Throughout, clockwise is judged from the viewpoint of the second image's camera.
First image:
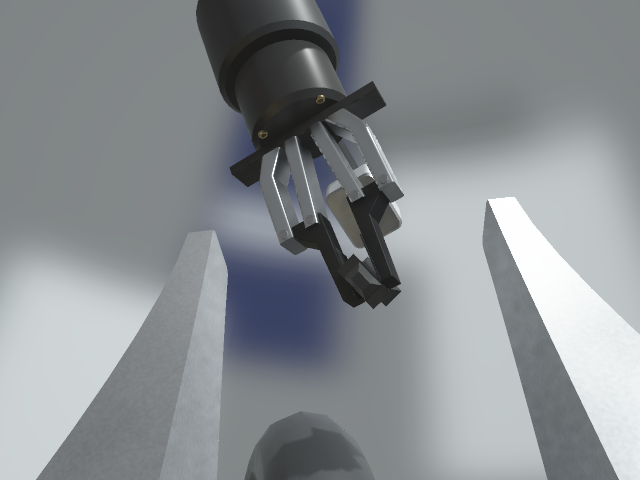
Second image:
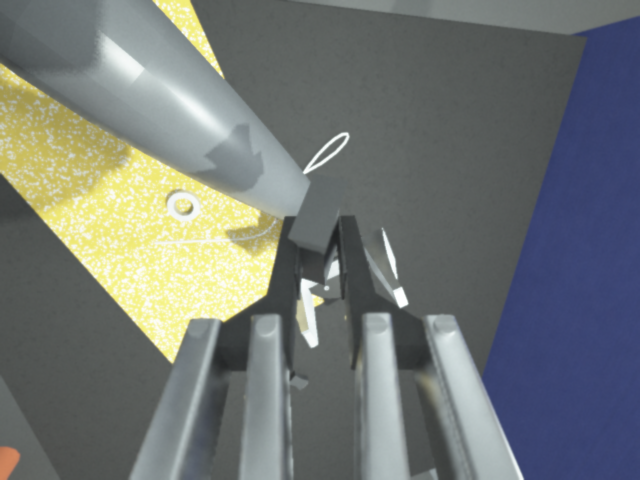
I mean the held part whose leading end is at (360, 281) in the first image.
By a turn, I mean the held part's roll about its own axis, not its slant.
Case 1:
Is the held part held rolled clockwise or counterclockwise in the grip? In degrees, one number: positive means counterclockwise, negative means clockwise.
-18
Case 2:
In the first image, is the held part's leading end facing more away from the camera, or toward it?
Toward
